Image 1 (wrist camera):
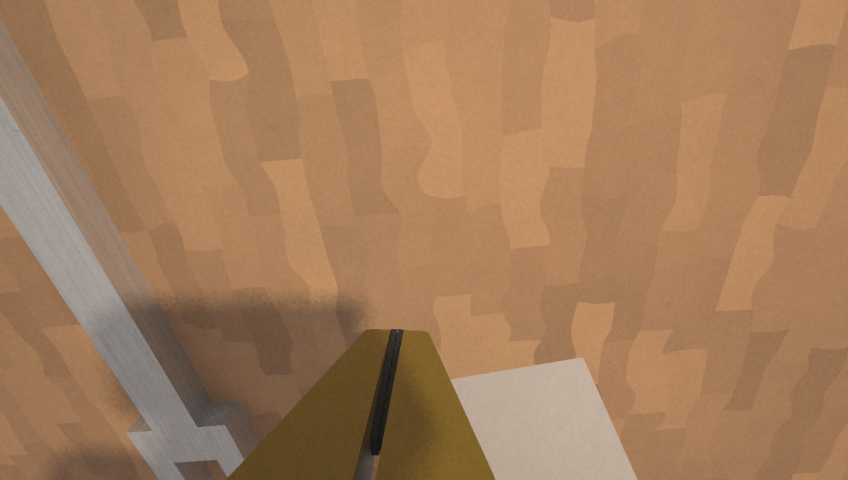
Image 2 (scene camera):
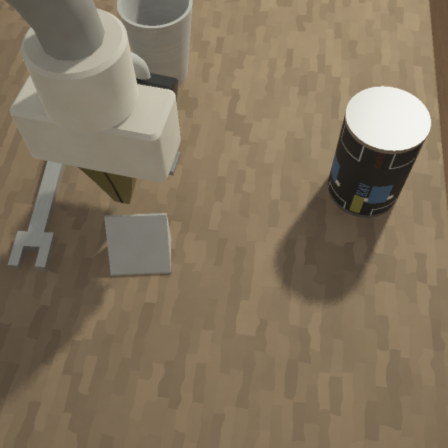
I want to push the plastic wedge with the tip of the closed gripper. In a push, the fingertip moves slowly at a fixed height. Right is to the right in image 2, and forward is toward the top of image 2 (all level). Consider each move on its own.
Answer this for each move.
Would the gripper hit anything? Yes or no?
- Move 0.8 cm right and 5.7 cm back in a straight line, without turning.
Yes
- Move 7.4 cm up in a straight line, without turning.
No
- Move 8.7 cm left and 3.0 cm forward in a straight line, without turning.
No
